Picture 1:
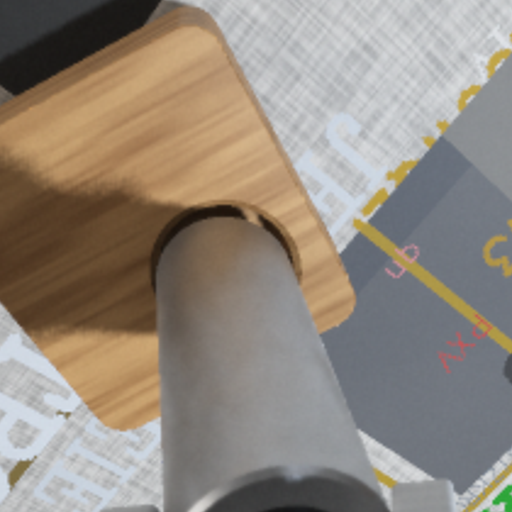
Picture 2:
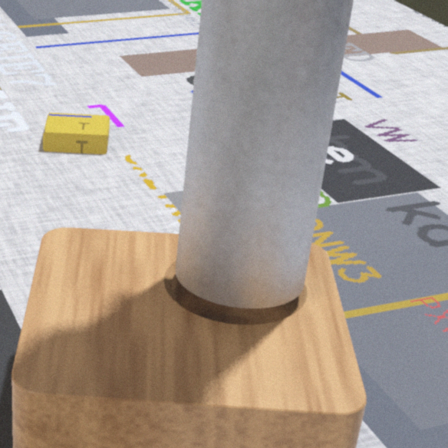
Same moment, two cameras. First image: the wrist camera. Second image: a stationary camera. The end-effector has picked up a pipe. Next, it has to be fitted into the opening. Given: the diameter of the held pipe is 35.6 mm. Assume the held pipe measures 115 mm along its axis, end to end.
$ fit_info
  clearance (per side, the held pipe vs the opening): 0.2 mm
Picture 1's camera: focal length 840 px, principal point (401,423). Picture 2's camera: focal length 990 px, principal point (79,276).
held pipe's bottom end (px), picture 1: (225,282)
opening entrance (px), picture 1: (227,273)
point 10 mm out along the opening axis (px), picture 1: (228,287)
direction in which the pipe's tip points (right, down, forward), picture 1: [-0.25, -0.51, 0.82]
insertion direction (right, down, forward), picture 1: [-0.21, -0.52, 0.83]
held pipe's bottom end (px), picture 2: (239,275)
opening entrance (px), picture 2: (235,284)
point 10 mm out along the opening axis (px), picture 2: (238,253)
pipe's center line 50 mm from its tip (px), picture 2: (262,103)
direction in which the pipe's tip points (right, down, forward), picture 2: [-0.04, 0.87, 0.49]
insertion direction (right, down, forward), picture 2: [-0.02, 0.85, 0.53]
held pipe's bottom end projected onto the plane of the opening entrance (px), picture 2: (237,286)
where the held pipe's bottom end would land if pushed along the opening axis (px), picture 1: (225,277)
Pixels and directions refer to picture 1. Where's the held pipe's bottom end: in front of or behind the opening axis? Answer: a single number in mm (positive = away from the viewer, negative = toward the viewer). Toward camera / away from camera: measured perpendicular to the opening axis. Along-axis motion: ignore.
1.1
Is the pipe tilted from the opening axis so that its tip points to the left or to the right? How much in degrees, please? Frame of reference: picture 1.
left, 2.5°
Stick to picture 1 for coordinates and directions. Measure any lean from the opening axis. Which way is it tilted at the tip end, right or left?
left
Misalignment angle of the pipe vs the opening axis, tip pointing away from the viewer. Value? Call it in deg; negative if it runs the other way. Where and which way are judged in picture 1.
0.5
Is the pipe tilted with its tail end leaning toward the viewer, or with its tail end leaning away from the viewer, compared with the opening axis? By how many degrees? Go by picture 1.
toward, 0.5°
